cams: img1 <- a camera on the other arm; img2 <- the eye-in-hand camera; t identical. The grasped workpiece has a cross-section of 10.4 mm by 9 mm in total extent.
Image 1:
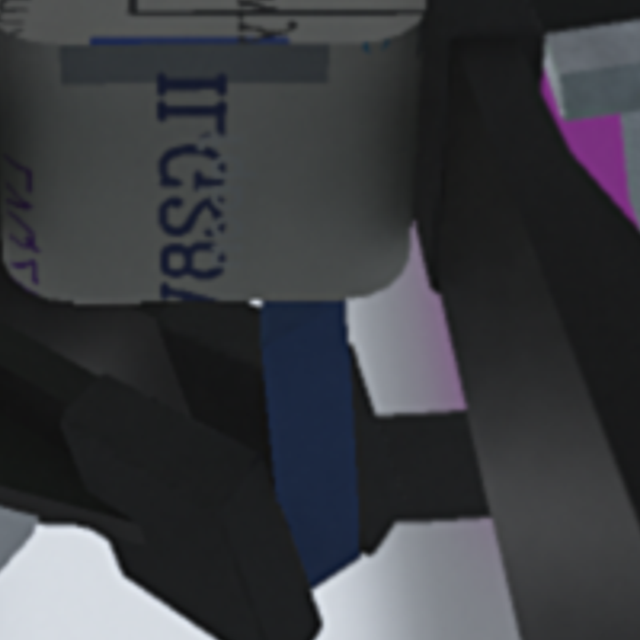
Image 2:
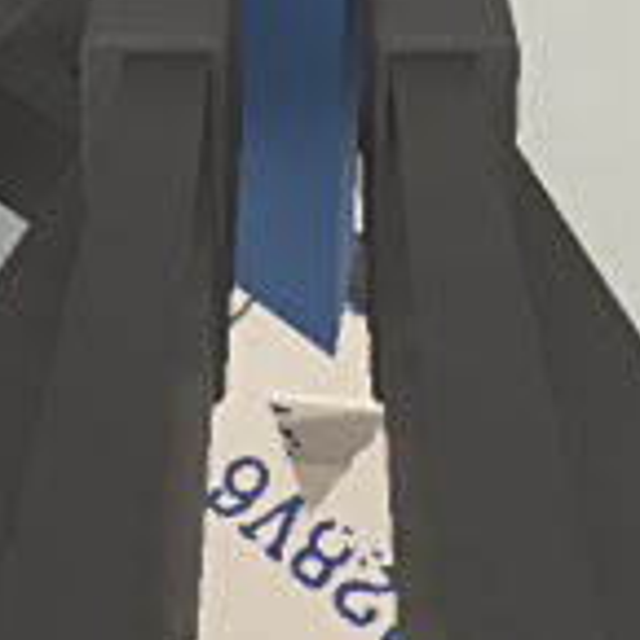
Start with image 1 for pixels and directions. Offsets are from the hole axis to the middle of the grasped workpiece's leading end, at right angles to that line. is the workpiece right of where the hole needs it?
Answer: yes
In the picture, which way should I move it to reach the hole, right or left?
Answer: left
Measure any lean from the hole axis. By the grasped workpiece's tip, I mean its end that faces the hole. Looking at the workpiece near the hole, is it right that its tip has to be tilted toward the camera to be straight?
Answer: No
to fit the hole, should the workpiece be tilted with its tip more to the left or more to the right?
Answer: right
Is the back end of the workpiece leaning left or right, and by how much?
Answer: Right, 4°
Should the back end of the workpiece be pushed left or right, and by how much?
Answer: Left, 4°
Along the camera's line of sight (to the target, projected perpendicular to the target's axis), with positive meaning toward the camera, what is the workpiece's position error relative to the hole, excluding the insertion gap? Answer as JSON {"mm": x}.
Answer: {"mm": 1}
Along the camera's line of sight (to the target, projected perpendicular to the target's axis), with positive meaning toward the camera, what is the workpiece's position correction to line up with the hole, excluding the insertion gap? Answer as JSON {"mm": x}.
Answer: {"mm": -1}
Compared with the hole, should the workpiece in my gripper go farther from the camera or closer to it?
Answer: It should go farther from the camera.
